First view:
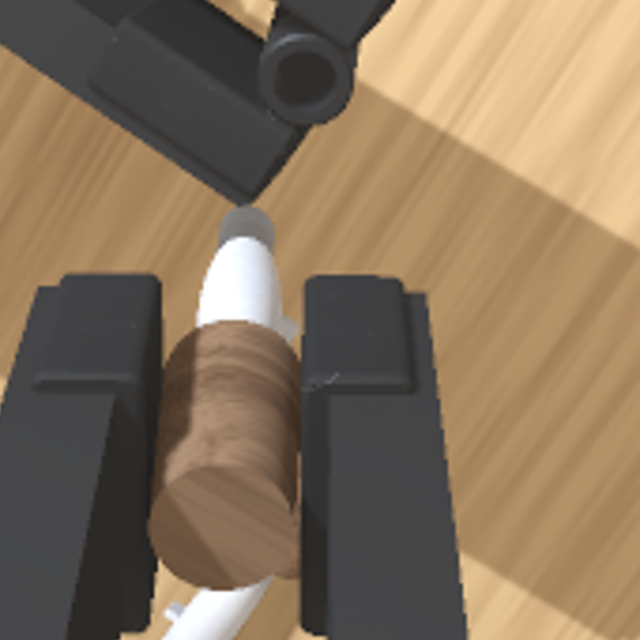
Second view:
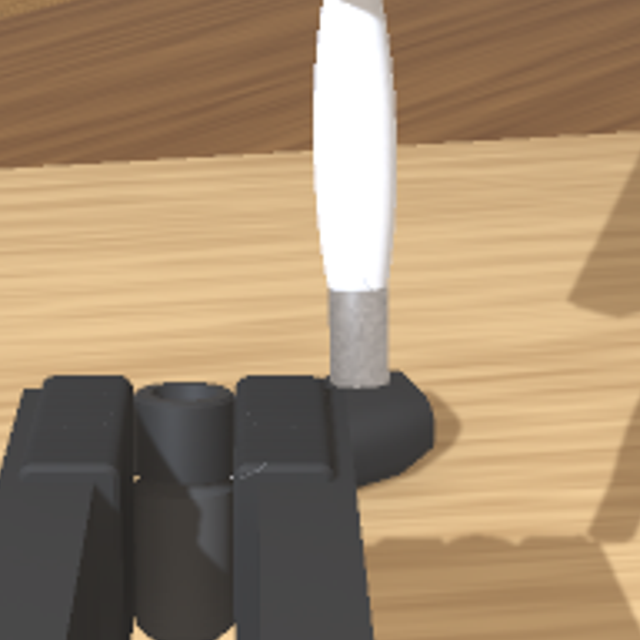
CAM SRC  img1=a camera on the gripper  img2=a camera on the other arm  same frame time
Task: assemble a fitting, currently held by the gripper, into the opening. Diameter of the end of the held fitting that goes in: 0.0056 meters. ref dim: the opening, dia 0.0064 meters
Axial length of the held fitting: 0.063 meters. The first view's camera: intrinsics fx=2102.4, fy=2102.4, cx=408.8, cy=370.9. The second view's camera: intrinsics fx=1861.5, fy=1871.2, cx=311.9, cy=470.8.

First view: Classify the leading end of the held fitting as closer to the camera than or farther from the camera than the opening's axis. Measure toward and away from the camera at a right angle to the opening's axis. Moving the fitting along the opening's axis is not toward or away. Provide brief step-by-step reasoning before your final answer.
The first view: tip at x=247, y=230, opening at x=305, y=82
The second view: tip at x=359, y=382, opening at x=184, y=392
Let g be the gap along the axis, d the offset away from the first view's camera, and s the offset to the right in the first view
s ≈ -2.5 mm
In the first view it looks 16.0 mm out along the axis: 0.31 g + 0.95 d + 0.02 s = 16.0
In the second view it looks 0.9 mm out along the axis: 0.97 g + 0.07 d + 0.22 s = 0.9
Solving: g = 0.3 mm, d = 16.8 mm
Answer: farther

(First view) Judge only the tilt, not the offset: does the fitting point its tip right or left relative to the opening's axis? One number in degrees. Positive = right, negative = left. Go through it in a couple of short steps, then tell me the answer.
Tip at x=247, y=230
50 mm back along its center line: x=228, y=452
If it were straight, that would be at x=192, y=458
The difference has a component of 33.2 px right
At about 12.44 px/mm, that's 33.2 / 12.44 = 2.7 mm
Its tail end leans asin(2.7 / 50) = 3° that way, so its tip points left
Answer: -3

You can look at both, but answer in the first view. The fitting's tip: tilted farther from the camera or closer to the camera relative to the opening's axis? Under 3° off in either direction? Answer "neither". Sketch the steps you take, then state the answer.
If it were straight, the fitting would be seen about 22° from end-on
It's seen about 21° from end-on
Its tail end leans 22 - 21 = 1° closer to the camera, so its tip points farther from the camera
Answer: neither
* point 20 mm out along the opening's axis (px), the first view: x=291, y=149
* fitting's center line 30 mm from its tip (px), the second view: x=353, y=59
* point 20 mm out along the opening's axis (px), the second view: x=184, y=175
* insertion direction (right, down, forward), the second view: [-0.02, 0.96, 0.27]
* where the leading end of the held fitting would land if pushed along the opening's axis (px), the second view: x=359, y=385
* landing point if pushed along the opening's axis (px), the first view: x=247, y=229

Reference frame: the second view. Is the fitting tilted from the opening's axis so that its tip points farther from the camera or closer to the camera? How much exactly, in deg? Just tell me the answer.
closer, 2°
